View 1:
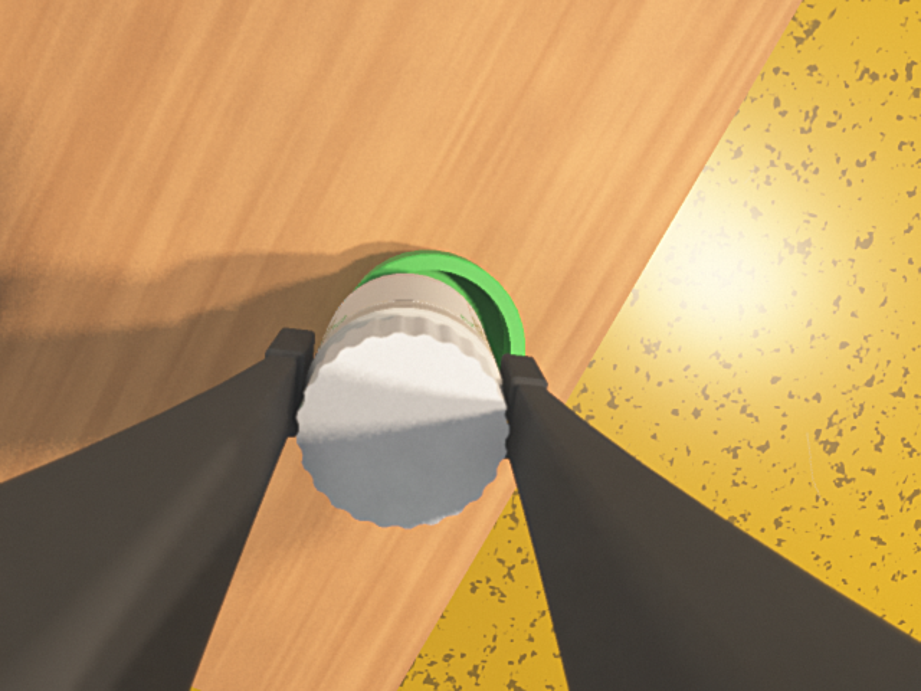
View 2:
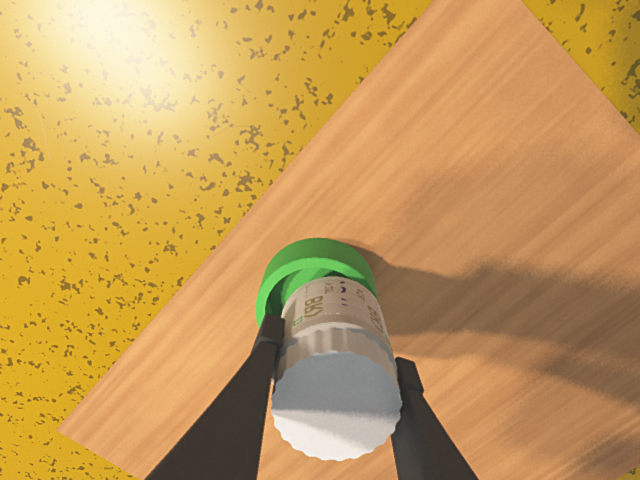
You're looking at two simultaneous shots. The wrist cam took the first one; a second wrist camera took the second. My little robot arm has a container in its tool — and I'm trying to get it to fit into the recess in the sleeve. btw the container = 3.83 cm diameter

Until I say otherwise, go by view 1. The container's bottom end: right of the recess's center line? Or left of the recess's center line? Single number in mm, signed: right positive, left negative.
-6.0

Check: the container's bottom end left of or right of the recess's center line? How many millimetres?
left, 6.0 mm

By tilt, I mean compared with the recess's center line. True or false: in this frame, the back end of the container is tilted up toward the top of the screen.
False

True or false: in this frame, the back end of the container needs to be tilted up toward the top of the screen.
True

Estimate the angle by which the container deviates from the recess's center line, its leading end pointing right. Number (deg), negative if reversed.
1

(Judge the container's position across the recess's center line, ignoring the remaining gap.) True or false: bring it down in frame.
True

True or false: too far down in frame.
False
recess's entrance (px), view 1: (430,350)
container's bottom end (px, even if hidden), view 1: (406,349)
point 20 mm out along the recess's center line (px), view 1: (433,368)
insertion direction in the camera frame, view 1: [-0.08, -0.19, 0.98]
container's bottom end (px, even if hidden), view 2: (331,321)
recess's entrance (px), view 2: (316,314)
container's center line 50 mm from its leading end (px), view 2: (336,405)
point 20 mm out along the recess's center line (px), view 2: (314,345)
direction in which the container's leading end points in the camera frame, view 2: [0.00, -0.31, 0.95]
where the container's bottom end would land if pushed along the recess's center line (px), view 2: (331,318)
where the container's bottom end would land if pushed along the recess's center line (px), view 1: (406,348)
